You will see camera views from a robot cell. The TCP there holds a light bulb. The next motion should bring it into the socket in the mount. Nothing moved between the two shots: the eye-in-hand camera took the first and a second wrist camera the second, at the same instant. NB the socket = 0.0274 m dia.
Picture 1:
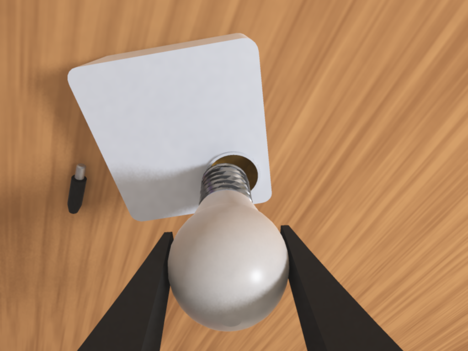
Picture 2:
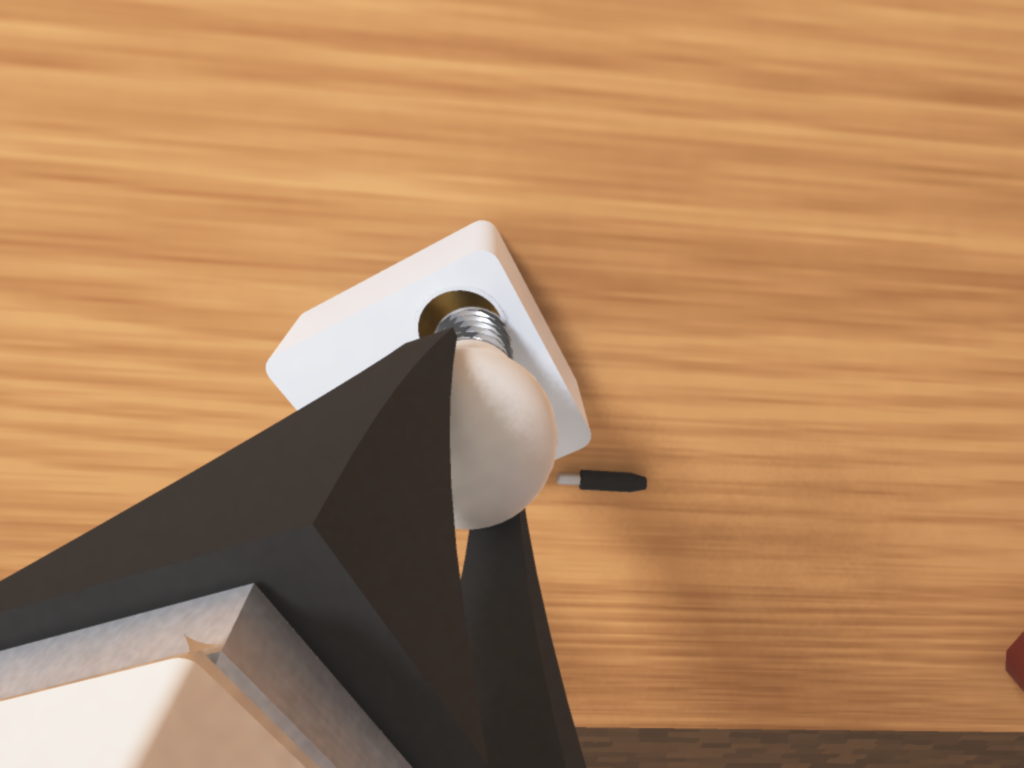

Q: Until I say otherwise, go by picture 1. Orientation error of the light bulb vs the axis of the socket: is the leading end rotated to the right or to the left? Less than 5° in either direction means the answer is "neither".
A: neither
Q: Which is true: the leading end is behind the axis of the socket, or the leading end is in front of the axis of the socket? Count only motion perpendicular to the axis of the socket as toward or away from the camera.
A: behind
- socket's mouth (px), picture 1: (232, 177)
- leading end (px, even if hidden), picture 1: (224, 182)
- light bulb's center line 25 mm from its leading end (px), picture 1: (226, 212)
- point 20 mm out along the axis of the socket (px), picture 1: (235, 199)
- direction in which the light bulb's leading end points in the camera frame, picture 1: [-0.06, -0.52, 0.85]
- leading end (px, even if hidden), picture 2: (472, 341)
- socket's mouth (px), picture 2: (460, 330)
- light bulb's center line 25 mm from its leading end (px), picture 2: (470, 379)
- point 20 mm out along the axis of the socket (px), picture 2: (457, 358)
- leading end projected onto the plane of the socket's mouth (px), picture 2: (472, 339)
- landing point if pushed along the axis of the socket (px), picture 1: (224, 181)
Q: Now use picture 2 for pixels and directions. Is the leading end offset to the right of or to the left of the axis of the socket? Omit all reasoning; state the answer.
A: right
